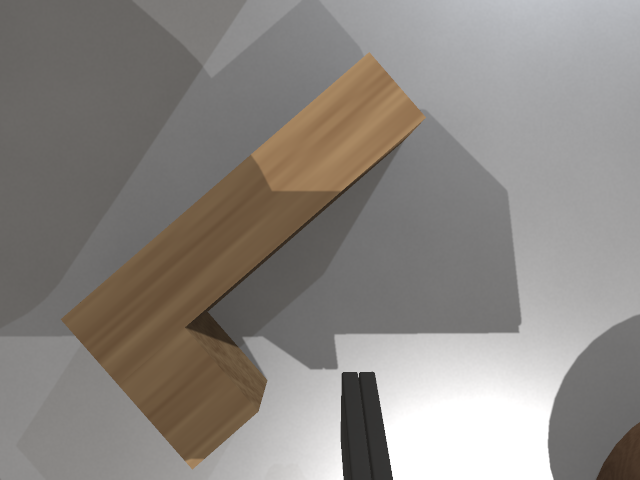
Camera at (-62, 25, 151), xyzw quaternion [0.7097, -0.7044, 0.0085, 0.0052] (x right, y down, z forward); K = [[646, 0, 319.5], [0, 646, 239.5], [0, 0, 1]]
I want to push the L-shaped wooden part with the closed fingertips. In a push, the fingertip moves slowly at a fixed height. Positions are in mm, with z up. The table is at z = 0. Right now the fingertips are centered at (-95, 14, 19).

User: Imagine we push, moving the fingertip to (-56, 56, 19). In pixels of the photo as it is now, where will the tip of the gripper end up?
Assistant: (155, 213)

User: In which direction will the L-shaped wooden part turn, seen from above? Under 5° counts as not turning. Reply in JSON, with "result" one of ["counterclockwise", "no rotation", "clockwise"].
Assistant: {"result": "clockwise"}

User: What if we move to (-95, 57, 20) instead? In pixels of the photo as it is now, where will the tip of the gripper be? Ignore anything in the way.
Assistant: (147, 404)

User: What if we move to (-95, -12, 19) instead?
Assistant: (487, 404)
